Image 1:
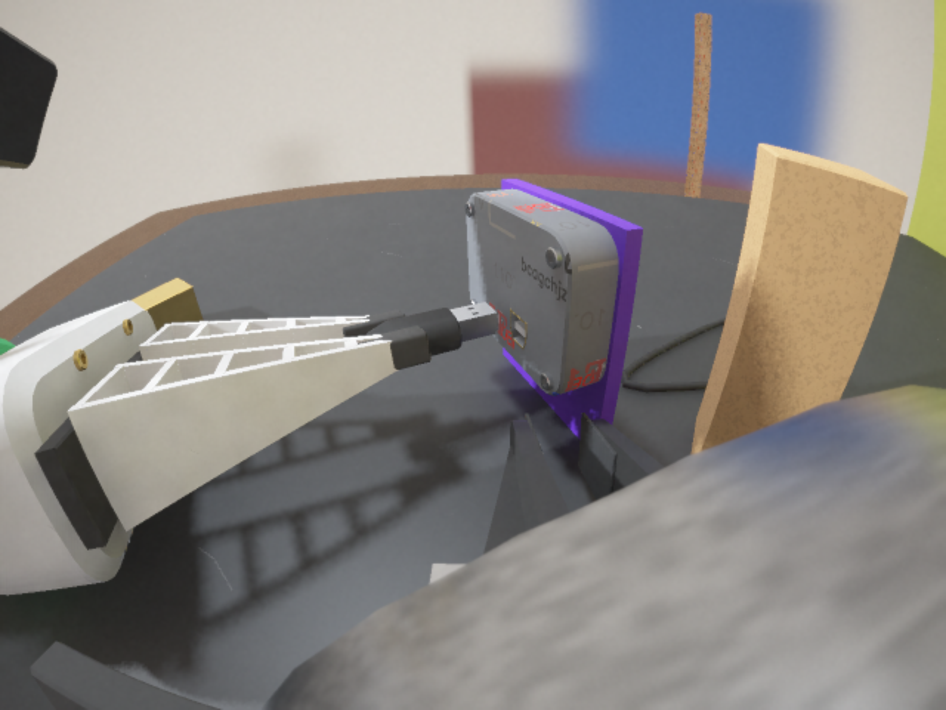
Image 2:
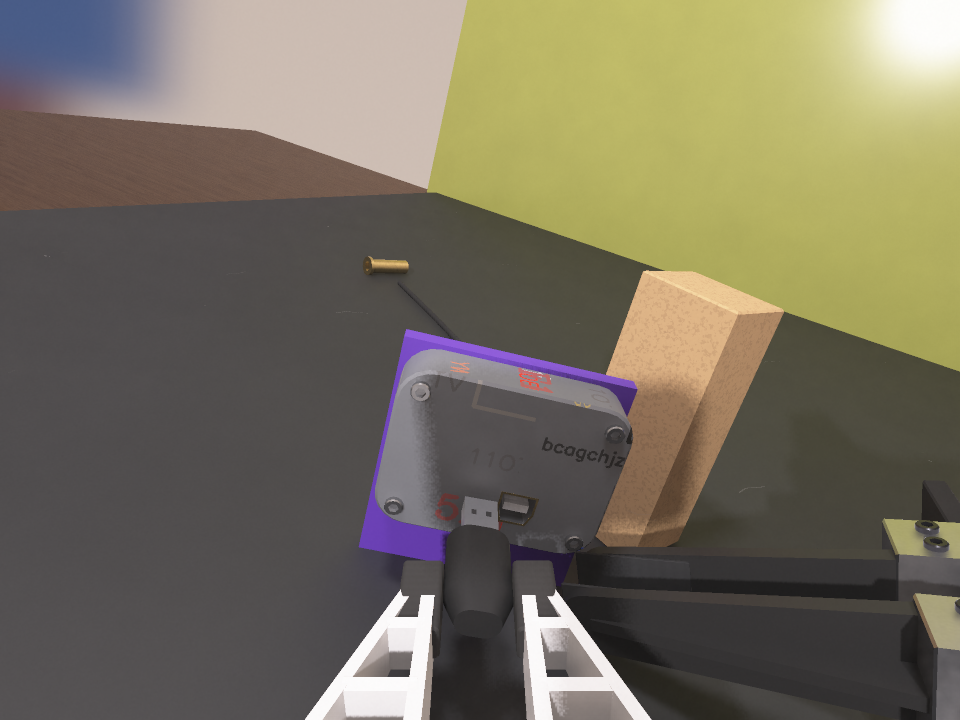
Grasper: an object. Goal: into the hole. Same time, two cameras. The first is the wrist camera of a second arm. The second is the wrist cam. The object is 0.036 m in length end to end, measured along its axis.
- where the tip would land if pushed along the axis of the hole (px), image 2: (478, 502)
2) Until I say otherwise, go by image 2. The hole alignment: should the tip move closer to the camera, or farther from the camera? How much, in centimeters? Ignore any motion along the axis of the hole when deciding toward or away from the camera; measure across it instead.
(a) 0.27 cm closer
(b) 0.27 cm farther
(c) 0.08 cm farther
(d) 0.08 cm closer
b
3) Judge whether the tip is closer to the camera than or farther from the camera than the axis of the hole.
closer
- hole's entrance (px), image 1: (518, 330)
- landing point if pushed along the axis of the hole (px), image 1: (502, 315)
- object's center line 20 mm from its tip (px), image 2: (478, 567)
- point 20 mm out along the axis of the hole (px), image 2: (520, 564)
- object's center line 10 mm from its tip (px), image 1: (459, 326)
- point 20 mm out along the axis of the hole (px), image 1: (449, 347)
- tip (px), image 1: (492, 318)
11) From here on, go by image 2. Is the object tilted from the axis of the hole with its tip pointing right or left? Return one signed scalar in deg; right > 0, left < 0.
0
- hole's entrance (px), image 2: (515, 509)
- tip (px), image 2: (478, 510)
